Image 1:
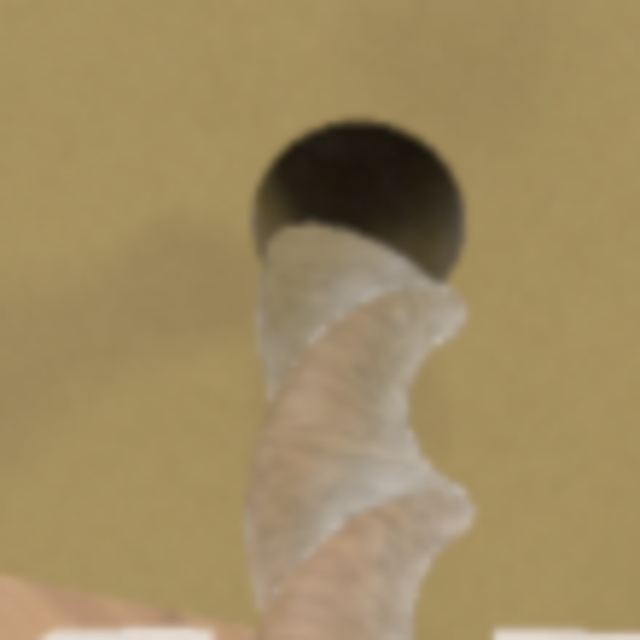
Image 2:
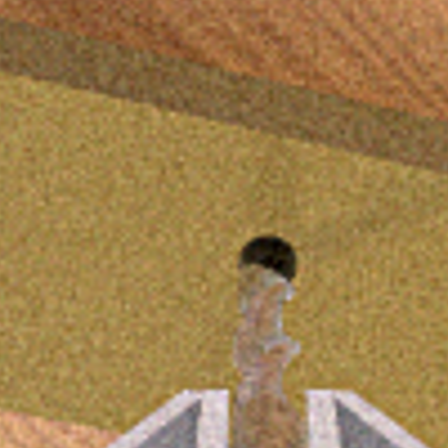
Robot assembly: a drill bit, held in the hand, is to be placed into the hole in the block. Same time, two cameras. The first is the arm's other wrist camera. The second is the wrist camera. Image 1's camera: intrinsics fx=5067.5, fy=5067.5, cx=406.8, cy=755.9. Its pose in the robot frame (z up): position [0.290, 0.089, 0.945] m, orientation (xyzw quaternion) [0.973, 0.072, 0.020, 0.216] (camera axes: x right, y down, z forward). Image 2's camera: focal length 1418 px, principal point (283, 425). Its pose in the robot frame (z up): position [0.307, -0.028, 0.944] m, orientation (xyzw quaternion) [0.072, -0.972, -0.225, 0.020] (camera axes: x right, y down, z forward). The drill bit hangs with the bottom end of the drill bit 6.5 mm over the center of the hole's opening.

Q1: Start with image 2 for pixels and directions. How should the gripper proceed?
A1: It's lined up and straight, so slide it straight in.
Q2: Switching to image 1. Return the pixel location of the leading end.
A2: (362, 285)
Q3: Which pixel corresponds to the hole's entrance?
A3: (358, 222)
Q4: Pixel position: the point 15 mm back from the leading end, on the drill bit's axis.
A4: (359, 448)
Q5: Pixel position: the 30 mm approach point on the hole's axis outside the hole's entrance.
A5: (357, 556)
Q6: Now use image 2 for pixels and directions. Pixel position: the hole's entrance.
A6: (267, 263)
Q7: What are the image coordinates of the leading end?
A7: (266, 281)
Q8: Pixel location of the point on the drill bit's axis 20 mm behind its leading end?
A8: (267, 347)
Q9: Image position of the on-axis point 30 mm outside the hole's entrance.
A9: (267, 359)
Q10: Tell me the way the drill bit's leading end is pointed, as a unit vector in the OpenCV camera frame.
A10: [-0.01, -0.44, 0.90]
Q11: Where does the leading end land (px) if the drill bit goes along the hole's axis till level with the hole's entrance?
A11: (266, 263)
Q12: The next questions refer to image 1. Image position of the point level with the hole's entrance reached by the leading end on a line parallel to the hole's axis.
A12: (362, 222)
